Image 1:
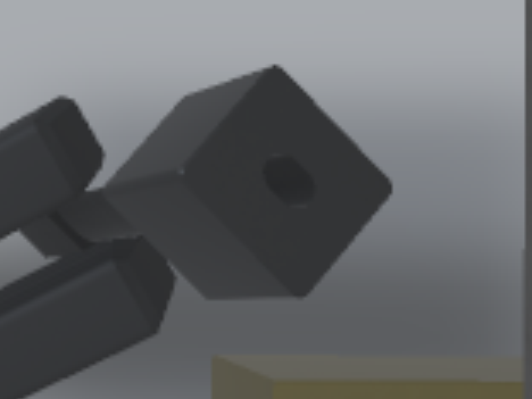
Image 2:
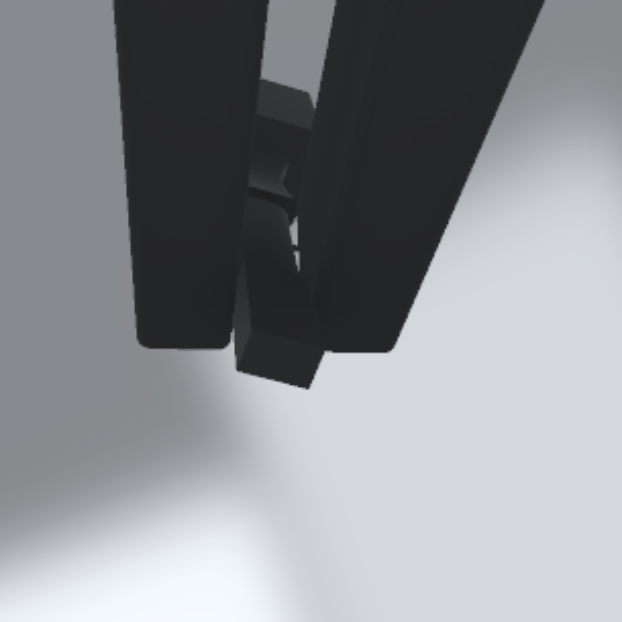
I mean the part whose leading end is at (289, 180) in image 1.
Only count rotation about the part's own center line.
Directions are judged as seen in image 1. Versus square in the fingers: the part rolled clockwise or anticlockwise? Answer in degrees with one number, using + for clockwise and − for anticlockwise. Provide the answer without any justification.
-16
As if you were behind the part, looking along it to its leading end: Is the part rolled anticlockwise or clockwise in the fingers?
clockwise
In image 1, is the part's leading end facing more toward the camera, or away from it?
toward
